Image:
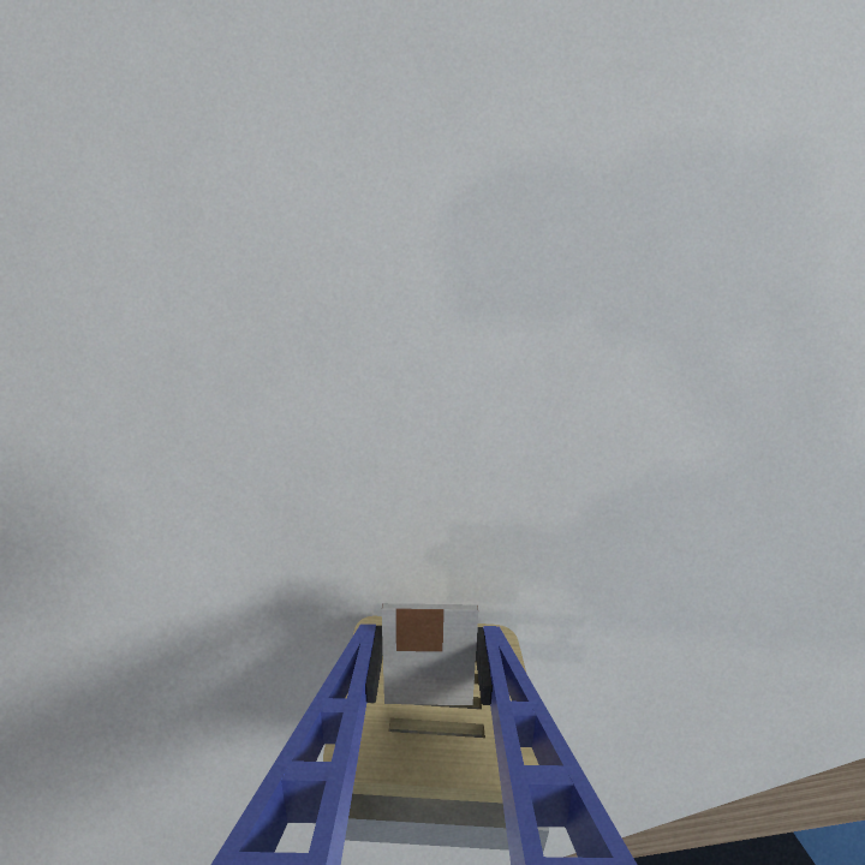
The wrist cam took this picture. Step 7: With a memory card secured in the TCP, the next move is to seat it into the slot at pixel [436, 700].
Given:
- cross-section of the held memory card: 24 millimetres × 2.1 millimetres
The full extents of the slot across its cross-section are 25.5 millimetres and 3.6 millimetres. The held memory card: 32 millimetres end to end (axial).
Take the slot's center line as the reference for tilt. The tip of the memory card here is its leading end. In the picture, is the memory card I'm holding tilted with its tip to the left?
No
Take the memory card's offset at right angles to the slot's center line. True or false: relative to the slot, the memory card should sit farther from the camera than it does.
True
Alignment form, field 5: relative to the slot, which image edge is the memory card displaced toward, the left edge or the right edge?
Left edge
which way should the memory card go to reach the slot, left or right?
right
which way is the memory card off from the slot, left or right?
left
